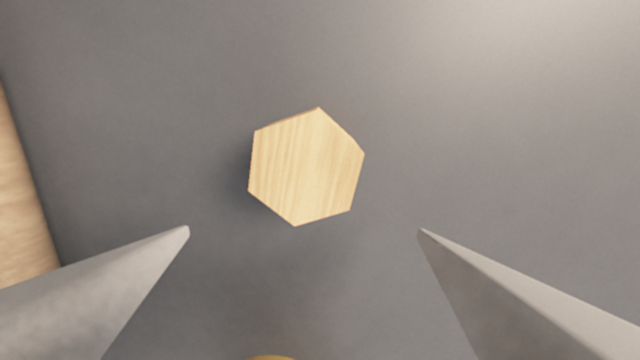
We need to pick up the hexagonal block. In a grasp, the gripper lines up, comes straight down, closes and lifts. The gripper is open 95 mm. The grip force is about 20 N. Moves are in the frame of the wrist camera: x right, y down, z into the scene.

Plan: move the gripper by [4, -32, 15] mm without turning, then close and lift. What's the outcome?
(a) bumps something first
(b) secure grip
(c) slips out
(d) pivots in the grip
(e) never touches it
b

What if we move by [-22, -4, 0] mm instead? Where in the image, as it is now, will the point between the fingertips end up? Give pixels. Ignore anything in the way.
[250, 222]

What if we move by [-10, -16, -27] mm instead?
[262, 198]

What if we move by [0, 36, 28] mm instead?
[306, 286]
